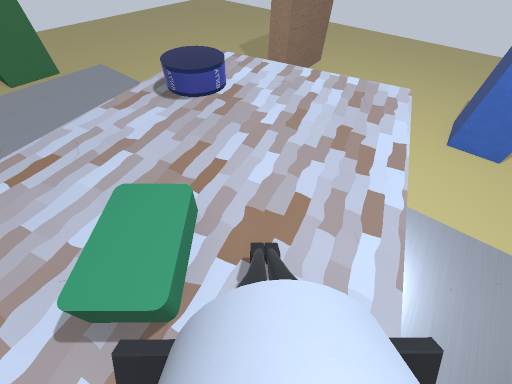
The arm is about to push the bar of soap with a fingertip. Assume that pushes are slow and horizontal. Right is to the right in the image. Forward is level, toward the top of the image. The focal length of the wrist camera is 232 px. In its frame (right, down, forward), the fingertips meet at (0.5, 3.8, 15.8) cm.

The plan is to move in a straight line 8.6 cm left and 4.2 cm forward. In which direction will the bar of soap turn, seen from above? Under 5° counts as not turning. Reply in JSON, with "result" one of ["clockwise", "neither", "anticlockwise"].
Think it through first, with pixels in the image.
The push goes from (264, 247) to (154, 198).
In the image, it goes mostly left.
The center of mass is at (143, 244).
The push's line passes above the center of mass.
Pushing left, above the center of mass, turns it counterclockwise.
Answer: {"result": "anticlockwise"}

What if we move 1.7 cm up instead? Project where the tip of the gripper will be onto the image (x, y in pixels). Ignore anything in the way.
(265, 234)
